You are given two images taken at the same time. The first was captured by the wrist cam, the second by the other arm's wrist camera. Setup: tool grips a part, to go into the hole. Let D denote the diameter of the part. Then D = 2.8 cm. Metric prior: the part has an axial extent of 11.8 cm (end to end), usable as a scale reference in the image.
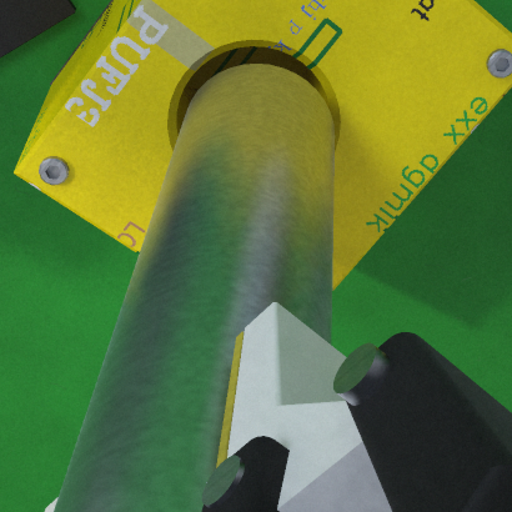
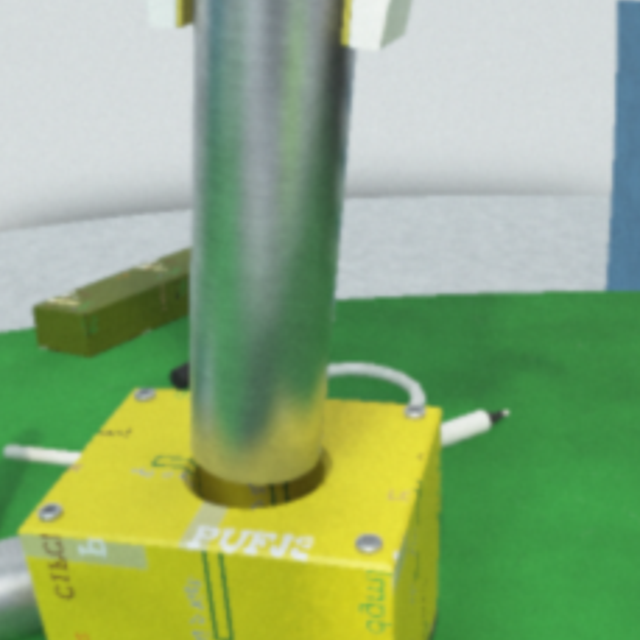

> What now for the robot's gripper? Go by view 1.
Swing the part's rear end 8° right and 4° towards the camera, pivoting on its tip. Shift the part 1 mm left. Then slide it straight in.
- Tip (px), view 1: [259, 135]
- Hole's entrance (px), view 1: [254, 125]
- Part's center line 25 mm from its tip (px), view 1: [249, 196]
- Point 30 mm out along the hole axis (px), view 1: [264, 182]
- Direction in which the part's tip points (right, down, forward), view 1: [-0.01, -0.50, 0.86]
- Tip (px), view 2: [255, 445]
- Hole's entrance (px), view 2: [257, 468]
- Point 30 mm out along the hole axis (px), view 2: [244, 341]
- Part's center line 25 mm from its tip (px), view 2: [260, 343]
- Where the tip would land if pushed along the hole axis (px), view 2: [257, 466]
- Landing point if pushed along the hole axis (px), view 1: [257, 127]
